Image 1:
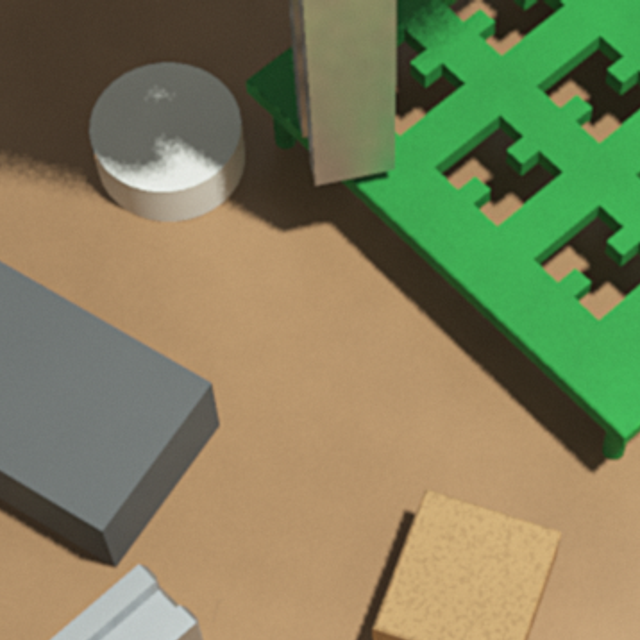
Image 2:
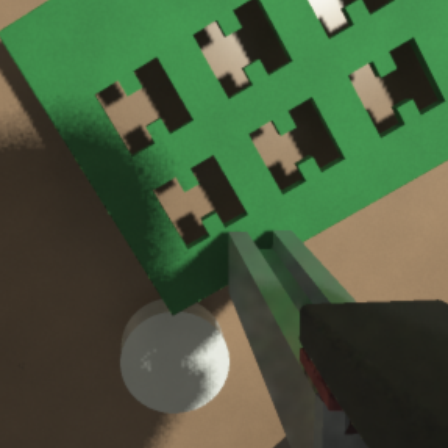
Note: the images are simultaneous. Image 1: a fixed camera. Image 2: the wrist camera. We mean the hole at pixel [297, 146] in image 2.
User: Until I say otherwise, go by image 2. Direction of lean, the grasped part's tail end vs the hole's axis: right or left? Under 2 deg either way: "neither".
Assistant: neither

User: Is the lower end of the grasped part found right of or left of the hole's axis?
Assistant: Left

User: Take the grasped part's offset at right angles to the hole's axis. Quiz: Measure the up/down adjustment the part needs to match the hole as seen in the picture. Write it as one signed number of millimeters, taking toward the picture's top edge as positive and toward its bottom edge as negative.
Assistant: +31.8 mm

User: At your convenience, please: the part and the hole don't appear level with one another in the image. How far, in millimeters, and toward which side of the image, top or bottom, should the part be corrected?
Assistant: Toward the top, 31.8 mm

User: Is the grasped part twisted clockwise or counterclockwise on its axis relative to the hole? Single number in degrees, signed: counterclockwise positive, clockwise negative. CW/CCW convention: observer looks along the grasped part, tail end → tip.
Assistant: -29
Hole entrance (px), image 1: [498, 169]
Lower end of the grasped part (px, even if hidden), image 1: [346, 146]
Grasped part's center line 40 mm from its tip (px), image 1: [341, 28]
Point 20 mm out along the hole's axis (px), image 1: [503, 115]
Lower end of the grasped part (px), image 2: [259, 260]
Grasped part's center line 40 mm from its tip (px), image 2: [291, 312]
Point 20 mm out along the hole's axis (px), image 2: [316, 156]
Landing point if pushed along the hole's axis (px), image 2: [256, 256]
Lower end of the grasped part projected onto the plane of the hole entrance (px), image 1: [347, 155]
